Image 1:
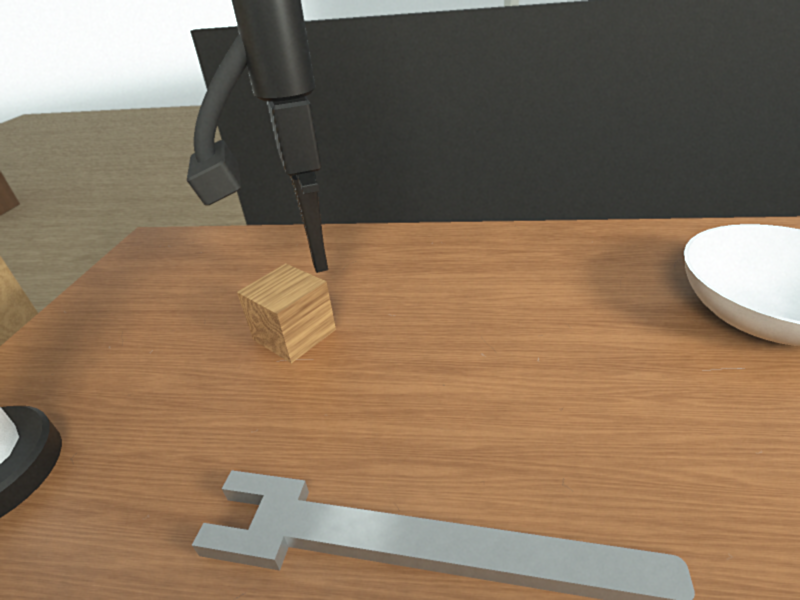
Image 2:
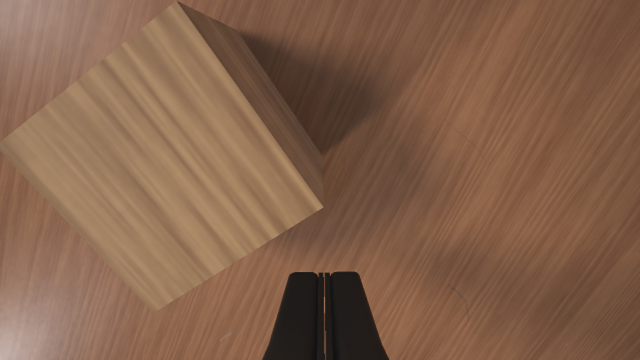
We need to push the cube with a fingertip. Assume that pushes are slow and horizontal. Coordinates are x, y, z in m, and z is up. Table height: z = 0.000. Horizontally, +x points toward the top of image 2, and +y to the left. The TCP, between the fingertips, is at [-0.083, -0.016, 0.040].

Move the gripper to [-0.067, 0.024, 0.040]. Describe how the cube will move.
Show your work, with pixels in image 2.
The push goes from [324, 290] to [176, 239].
In image 2, it goes mostly left.
The center of mass is at [200, 152]. Projected to the push's height, it's at [181, 165].
The push's line passes below the center of mass.
Pushing left, below the center of mass, turns it clockwise.
Answer: It slides, and turns clockwise by about 30° (seen from above).
